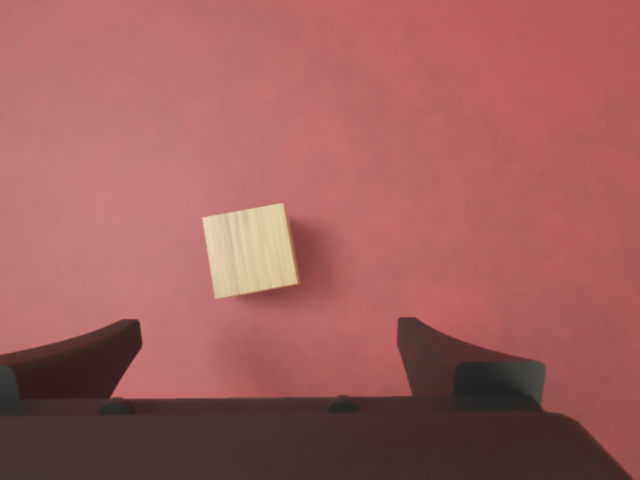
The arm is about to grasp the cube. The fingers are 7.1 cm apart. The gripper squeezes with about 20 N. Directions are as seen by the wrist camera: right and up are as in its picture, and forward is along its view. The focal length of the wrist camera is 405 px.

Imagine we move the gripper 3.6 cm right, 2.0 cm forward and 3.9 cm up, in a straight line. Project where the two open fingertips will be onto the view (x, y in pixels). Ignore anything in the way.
(279, 200) and (496, 199)

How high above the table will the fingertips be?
2.0 cm

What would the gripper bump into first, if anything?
The cube

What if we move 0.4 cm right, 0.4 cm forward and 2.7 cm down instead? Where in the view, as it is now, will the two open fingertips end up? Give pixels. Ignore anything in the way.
(161, 423) and (408, 421)

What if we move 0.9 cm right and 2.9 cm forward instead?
(203, 314) and (406, 312)

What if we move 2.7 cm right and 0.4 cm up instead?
(238, 319) and (494, 318)
